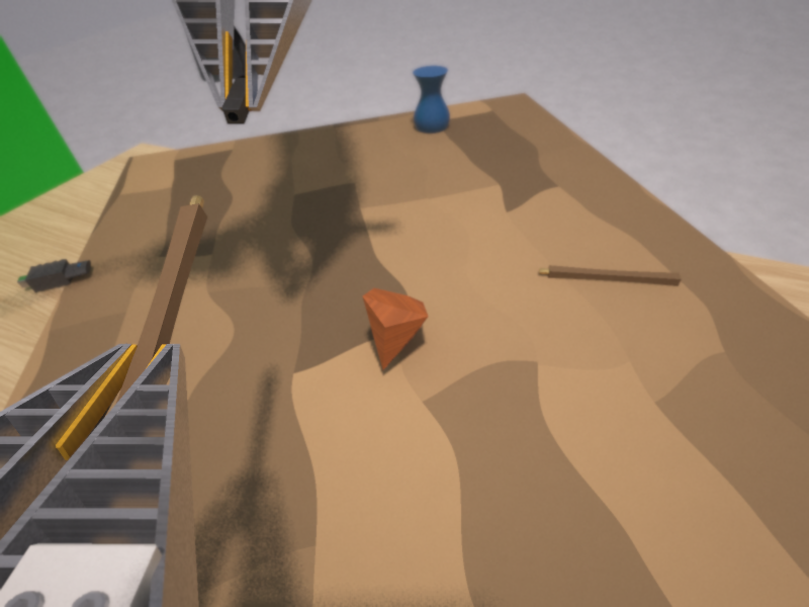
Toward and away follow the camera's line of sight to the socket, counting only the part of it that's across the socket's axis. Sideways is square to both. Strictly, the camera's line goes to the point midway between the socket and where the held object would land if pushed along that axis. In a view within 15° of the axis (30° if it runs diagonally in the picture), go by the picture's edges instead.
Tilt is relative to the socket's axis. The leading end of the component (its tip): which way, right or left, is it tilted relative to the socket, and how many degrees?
Left, 3.6°
